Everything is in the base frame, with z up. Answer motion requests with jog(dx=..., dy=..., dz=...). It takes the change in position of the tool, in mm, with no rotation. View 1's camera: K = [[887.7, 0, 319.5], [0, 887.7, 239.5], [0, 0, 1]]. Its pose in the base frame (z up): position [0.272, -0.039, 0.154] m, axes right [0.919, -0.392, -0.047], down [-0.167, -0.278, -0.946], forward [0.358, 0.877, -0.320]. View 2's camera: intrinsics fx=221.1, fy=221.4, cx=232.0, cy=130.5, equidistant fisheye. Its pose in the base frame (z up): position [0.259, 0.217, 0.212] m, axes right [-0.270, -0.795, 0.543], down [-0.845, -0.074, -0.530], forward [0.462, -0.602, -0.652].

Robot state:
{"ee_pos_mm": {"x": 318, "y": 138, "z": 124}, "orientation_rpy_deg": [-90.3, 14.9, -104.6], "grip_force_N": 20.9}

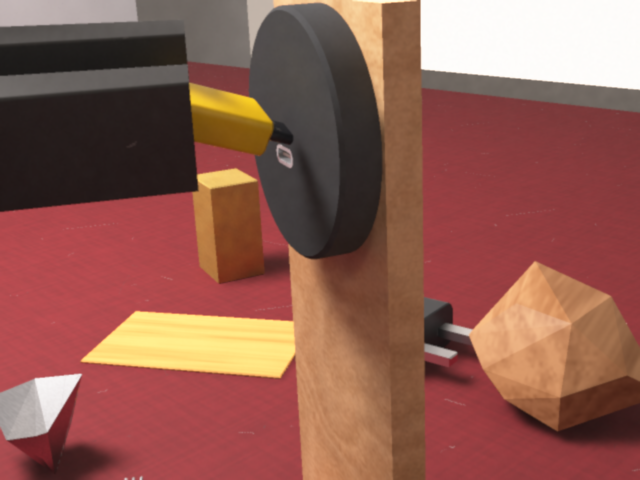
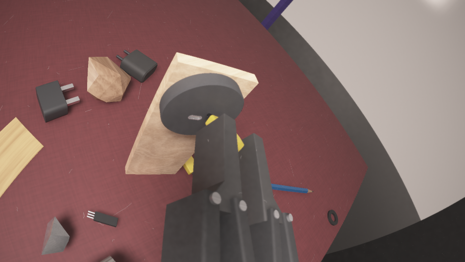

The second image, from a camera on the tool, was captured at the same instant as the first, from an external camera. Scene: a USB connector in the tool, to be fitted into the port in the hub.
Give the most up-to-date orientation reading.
[-90.3, 14.9, -104.6]

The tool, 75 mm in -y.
jog(dx=0, dy=-75, dz=0)
